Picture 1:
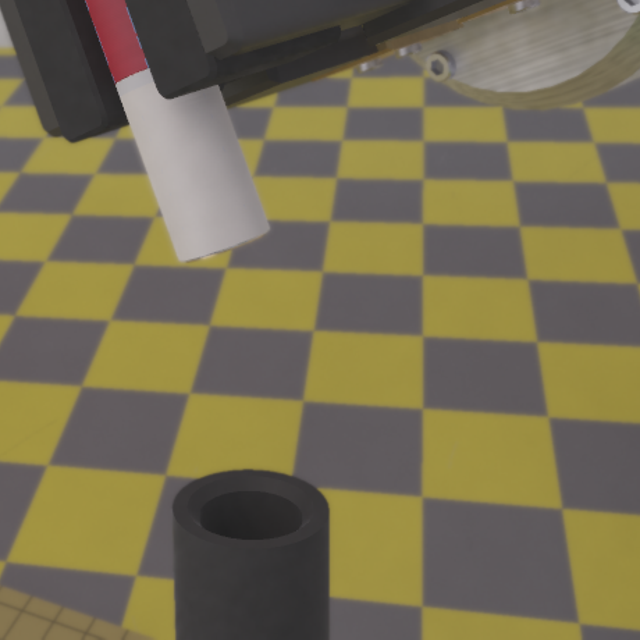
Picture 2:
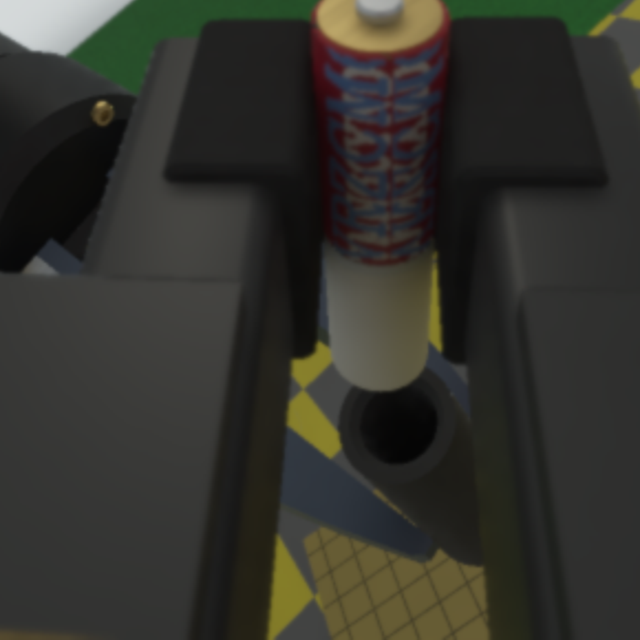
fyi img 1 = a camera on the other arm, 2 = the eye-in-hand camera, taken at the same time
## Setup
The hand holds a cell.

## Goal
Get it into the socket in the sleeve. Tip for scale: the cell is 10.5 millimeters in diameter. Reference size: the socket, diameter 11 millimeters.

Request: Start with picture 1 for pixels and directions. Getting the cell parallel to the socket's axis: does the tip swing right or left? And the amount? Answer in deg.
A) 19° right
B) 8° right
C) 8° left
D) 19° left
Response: D
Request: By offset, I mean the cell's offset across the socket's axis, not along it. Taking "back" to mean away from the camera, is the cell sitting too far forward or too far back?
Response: too far back
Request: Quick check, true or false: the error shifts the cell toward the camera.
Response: False
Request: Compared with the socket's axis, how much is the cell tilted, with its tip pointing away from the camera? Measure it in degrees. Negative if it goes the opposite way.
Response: -10
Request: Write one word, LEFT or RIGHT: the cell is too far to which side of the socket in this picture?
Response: LEFT
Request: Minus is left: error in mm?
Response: -2.3 mm
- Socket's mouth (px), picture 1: (250, 506)
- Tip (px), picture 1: (225, 247)
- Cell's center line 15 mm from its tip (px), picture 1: (178, 117)
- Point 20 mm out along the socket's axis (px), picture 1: (248, 324)
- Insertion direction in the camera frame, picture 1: [0.02, 0.99, 0.17]
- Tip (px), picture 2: (378, 349)
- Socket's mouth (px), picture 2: (395, 419)
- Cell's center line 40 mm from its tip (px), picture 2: (379, 55)
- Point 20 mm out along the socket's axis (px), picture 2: (340, 357)
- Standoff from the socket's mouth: 26.2 mm
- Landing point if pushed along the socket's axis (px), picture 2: (447, 436)
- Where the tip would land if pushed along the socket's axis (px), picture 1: (228, 473)
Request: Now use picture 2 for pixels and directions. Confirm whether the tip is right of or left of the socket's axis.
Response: Right
